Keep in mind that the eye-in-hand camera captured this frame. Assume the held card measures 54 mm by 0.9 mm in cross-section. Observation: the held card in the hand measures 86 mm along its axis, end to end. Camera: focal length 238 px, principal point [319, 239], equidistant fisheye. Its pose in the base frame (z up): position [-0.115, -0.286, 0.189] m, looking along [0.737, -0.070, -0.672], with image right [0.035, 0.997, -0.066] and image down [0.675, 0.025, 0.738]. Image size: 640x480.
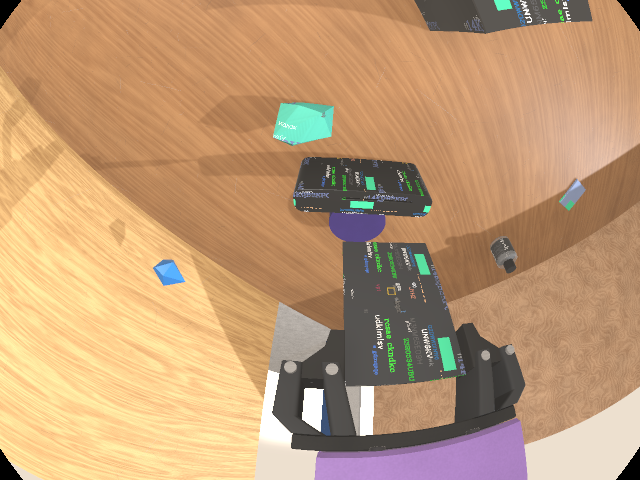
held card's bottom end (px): [385, 242]
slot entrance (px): [377, 200]
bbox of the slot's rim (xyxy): [342, 197, 410, 203]
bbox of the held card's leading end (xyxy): [344, 241, 423, 243]
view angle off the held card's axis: 43°
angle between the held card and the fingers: 0°
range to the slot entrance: 17.9 cm
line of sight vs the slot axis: 39°
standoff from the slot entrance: 41.2 mm
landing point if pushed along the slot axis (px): [378, 201]
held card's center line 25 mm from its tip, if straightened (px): [390, 276]

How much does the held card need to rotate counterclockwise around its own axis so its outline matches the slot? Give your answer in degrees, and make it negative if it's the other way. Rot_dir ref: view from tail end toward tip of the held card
-1

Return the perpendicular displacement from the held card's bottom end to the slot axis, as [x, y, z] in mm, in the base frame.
[-1.0, -0.8, 0.0]

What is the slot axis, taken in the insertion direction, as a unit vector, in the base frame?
[0.00, 0.00, -1.00]

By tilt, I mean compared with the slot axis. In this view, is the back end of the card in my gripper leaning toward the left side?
No

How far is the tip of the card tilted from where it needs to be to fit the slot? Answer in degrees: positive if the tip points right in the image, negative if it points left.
-3°

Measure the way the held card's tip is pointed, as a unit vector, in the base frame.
[0.12, -0.02, -0.99]

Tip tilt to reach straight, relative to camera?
6° toward the camera.

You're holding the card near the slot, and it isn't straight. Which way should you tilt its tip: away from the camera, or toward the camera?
toward
